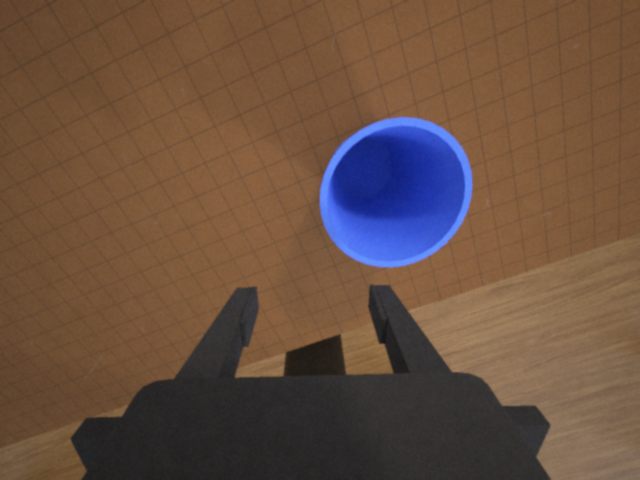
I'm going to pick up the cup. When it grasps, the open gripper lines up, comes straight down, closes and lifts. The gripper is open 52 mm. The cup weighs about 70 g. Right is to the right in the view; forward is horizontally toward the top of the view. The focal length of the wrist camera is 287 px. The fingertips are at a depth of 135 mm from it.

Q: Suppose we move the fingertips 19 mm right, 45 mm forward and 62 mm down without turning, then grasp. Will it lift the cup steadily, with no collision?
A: Yes.

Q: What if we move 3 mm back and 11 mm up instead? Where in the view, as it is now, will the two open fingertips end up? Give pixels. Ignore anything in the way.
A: [254, 317] and [372, 315]

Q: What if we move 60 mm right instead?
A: [385, 295] and [493, 293]

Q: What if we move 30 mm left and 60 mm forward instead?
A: [166, 168] and [302, 167]

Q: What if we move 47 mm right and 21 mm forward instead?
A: [361, 255] and [476, 254]

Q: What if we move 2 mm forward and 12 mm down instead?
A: [261, 280] and [364, 279]

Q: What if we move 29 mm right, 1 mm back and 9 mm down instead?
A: [319, 287] and [422, 285]

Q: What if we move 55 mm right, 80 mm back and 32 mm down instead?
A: [356, 369] and [431, 367]

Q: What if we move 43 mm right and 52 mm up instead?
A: [371, 394] and [539, 389]
